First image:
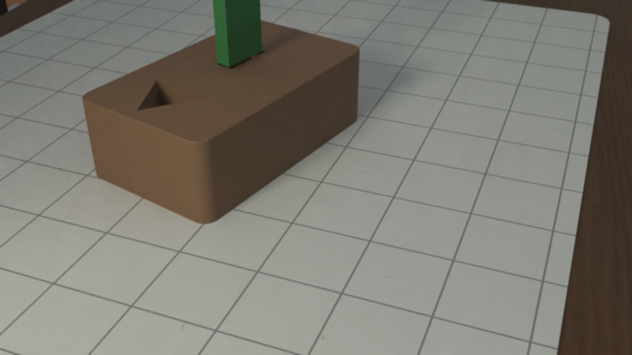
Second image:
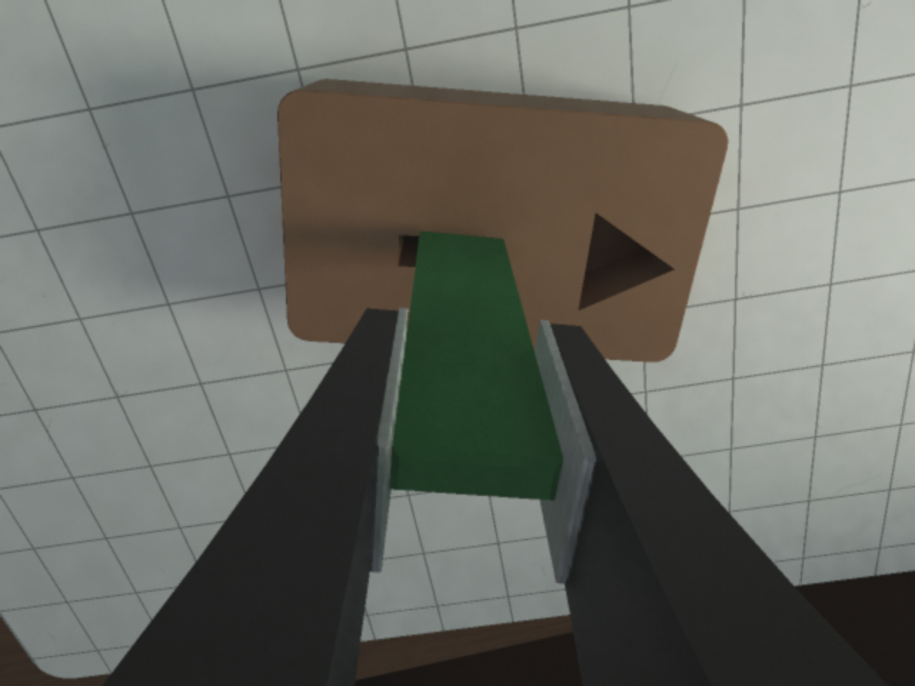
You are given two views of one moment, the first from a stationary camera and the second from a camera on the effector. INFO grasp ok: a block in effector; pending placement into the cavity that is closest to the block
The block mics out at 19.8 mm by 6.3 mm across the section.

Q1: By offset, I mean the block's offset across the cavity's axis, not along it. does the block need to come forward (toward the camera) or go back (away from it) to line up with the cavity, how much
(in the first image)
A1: back, 5 mm
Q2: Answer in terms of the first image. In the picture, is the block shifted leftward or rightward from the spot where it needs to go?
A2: It's shifted leftward.
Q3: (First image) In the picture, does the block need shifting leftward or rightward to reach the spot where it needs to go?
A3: It needs shifting rightward.
